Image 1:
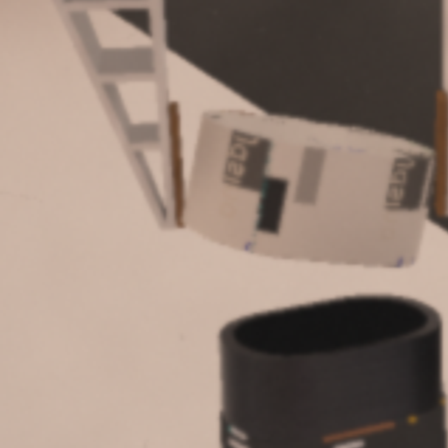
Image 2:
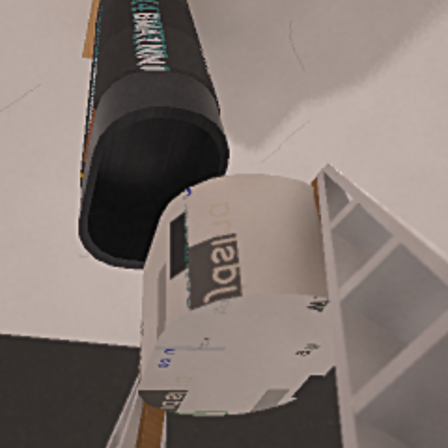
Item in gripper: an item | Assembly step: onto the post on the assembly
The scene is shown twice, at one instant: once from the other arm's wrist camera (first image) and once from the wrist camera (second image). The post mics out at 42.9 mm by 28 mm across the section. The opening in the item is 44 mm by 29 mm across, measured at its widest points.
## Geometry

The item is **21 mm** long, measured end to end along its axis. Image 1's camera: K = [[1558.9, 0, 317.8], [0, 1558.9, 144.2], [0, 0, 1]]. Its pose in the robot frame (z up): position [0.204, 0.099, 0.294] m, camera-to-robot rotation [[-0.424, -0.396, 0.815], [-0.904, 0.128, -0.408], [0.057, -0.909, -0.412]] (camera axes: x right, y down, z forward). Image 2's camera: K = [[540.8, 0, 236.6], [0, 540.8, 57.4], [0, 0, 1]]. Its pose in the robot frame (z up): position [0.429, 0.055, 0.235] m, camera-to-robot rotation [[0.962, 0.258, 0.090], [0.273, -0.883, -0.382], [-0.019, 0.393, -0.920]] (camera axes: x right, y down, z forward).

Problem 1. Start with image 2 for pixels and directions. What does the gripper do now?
Tilt the item's back end 6 deg right and 13 deg towards the camera, pivoting on its leading end. Shift the item 14 mm left and 7 mm towards the camera. Then guide it straight on.
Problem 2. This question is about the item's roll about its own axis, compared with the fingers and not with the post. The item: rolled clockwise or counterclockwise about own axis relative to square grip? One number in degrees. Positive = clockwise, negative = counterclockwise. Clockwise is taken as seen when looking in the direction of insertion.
-24
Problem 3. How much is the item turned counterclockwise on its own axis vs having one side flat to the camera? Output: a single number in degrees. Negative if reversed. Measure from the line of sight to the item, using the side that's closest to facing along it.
-19
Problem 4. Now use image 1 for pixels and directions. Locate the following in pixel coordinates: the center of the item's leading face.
x=300, y=240
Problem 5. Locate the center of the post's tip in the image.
x=331, y=325
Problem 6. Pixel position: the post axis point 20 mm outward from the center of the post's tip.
x=327, y=223
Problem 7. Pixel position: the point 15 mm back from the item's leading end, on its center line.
x=315, y=166
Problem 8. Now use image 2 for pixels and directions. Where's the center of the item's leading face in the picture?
x=233, y=248
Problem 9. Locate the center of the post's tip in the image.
x=153, y=194
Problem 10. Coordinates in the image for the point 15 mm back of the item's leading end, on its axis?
x=241, y=325
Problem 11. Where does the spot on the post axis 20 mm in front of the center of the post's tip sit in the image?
x=159, y=268
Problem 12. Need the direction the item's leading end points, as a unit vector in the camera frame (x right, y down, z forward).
[-0.09, -0.64, 0.76]
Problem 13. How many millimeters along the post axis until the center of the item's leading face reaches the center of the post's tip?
12 mm
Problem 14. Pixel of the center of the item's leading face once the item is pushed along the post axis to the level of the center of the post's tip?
x=223, y=206
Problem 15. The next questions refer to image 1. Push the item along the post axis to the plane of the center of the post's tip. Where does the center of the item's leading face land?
x=303, y=300
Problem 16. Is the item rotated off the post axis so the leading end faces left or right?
left
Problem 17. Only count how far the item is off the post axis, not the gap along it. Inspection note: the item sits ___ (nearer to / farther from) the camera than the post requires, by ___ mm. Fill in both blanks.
Farther from, 15 mm
